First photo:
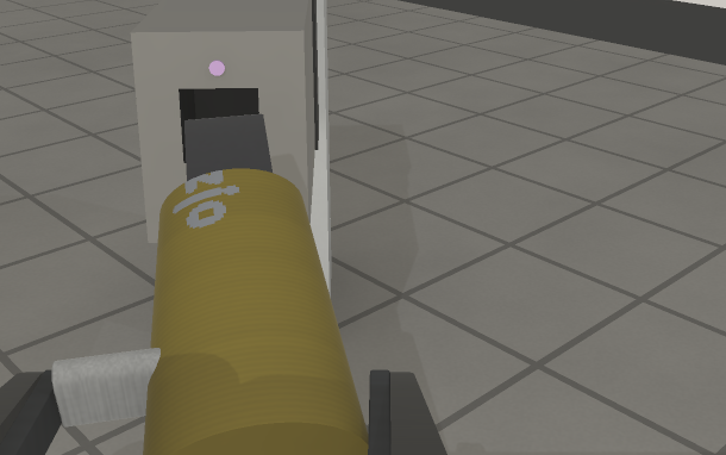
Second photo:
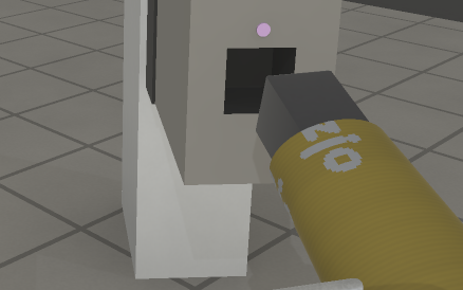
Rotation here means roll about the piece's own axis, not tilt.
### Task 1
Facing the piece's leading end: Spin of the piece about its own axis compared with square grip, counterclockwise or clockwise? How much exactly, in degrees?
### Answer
2.3 degrees counterclockwise
